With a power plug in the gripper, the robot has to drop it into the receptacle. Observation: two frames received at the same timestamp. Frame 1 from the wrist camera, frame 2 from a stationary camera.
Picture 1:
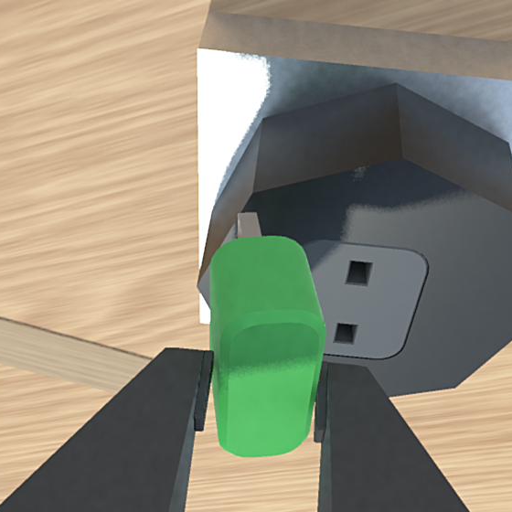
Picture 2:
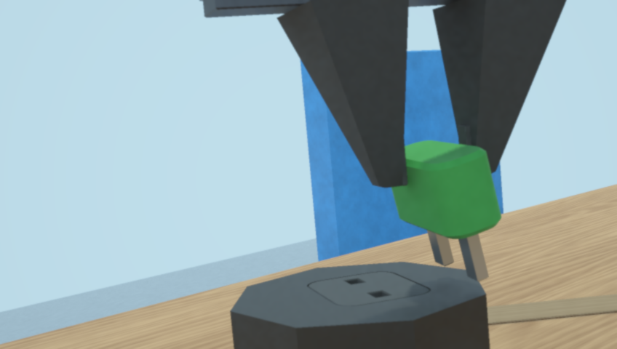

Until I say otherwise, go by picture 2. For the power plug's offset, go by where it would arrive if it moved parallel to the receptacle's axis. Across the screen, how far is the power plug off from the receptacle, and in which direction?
31.4 mm to the right
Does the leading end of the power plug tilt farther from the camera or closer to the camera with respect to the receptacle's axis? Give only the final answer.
farther
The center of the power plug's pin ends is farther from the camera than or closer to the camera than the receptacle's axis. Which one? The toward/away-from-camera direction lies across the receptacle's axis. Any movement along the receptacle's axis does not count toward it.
closer
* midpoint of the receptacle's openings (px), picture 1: (351, 305)
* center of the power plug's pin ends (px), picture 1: (244, 261)
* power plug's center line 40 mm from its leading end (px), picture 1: (269, 393)
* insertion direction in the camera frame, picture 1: [0.07, -0.76, 0.65]
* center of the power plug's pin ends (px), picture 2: (461, 270)
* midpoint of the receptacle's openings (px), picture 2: (366, 287)
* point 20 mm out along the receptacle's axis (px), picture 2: (361, 228)
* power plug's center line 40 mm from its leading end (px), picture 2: (431, 154)
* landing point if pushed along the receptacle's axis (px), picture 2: (462, 283)
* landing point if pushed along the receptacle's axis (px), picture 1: (246, 248)
